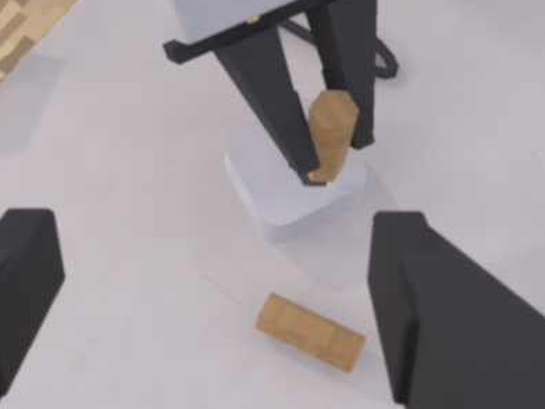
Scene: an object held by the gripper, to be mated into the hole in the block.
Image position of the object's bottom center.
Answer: (322, 165)

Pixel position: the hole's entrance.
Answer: (315, 168)

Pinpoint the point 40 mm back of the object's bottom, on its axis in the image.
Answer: (333, 112)

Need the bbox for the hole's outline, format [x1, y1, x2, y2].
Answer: [295, 152, 335, 185]

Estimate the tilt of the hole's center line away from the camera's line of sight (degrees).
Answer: 27°

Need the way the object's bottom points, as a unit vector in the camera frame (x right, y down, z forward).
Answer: [0.02, 0.33, 0.94]

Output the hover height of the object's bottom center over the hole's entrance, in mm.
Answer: 10.2 mm

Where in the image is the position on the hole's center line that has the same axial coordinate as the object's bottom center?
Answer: (317, 157)

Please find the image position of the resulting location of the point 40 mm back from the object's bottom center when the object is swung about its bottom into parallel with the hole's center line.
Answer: (333, 112)

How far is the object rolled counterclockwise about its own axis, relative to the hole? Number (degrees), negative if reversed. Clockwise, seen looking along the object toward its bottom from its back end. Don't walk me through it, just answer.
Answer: -1

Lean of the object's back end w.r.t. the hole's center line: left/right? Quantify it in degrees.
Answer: 0°

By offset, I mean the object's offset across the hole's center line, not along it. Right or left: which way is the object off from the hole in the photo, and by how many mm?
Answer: Right, 2.7 mm

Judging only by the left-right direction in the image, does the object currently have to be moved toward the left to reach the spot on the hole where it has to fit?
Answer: Yes

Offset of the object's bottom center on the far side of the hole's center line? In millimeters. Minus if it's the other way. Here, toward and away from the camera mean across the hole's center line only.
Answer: -3.2
